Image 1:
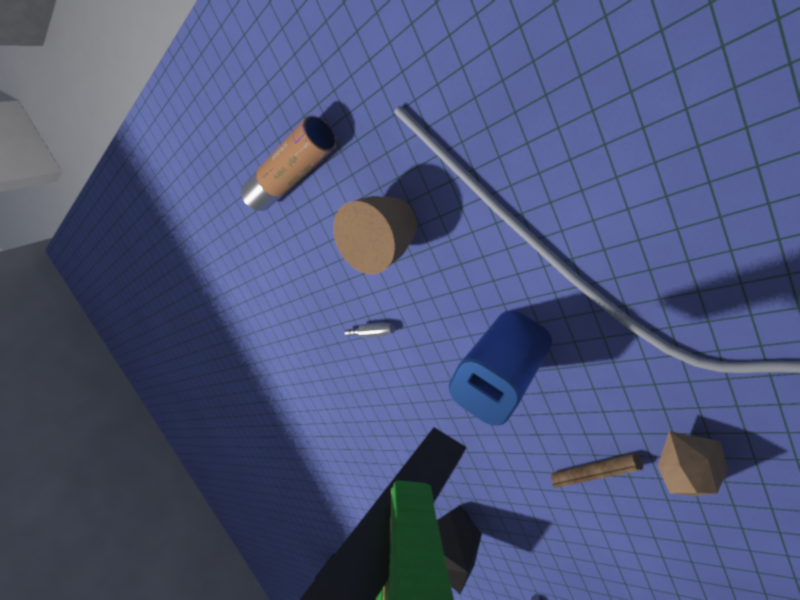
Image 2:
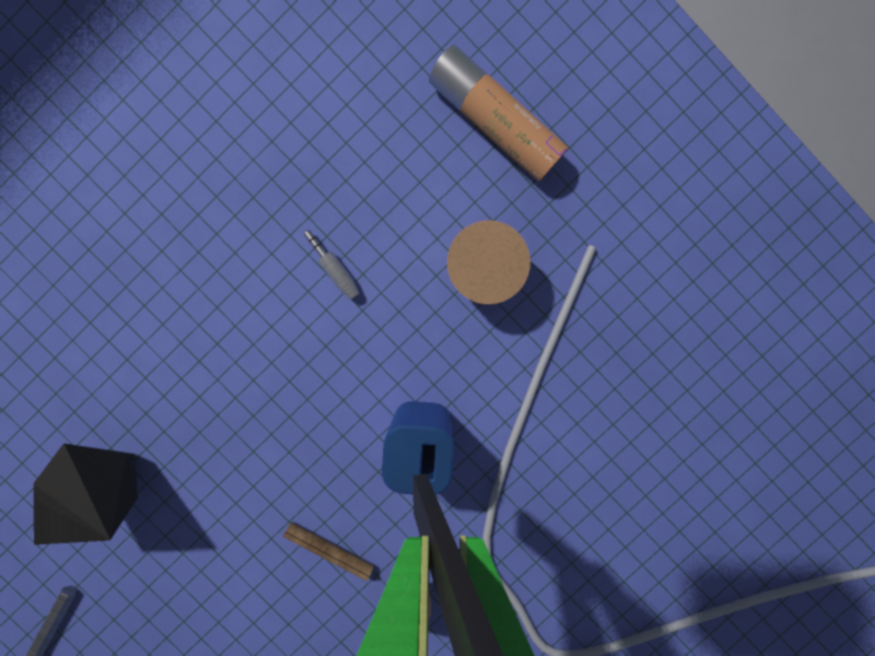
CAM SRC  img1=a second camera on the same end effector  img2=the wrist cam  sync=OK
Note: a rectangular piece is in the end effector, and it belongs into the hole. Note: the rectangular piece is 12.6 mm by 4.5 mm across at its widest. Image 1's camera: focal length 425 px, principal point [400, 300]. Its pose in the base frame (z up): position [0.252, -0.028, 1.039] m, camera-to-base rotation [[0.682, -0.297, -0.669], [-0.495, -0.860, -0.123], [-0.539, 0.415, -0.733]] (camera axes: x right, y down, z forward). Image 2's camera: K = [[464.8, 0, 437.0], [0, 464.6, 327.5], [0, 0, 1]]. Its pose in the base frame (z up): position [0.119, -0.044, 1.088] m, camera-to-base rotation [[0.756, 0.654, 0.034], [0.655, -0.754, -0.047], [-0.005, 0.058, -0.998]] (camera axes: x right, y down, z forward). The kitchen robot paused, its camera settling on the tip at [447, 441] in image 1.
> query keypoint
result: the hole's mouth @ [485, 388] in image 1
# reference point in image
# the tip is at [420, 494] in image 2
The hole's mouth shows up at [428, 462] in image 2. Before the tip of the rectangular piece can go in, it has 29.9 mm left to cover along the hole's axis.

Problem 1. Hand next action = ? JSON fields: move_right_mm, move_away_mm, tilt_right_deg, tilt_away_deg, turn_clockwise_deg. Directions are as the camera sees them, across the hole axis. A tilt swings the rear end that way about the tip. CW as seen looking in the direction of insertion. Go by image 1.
{"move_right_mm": 0.3, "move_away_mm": -1.8, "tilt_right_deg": 0, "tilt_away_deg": 11, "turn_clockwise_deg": 5}
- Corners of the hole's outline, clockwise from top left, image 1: [473, 373], [503, 393], [498, 402], [468, 382]
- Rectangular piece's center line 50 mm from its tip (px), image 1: [368, 557]
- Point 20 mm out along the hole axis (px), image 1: [463, 420]
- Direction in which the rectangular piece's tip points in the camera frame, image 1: [0.47, -0.27, 0.84]
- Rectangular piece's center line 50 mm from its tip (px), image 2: [456, 598]
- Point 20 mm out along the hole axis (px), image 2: [426, 483]
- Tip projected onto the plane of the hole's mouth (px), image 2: [423, 461]
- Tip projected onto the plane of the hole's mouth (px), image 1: [483, 390]
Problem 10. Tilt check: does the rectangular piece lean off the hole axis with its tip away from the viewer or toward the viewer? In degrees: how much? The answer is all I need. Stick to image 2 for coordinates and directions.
Toward, 1°
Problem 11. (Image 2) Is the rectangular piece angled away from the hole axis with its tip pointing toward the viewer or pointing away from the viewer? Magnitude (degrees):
Toward, 1°
